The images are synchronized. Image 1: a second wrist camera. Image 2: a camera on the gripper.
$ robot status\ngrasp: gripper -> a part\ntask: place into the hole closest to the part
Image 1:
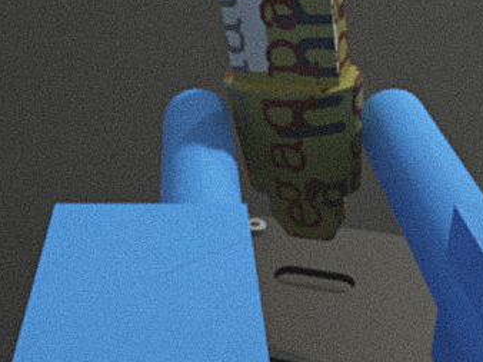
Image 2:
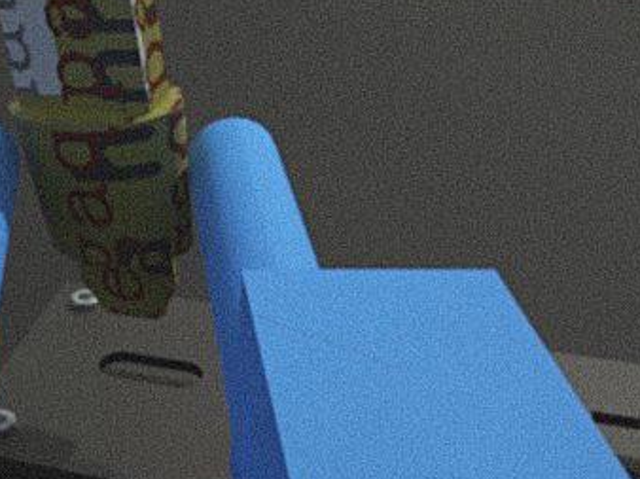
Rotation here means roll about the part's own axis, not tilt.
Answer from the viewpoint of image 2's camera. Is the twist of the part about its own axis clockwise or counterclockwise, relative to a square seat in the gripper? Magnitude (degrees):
clockwise, 26°
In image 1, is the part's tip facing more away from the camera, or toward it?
away
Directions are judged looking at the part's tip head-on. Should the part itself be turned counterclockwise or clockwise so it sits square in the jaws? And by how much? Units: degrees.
clockwise, 26°
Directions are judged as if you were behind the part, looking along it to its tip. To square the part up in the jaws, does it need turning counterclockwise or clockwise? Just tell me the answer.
counterclockwise
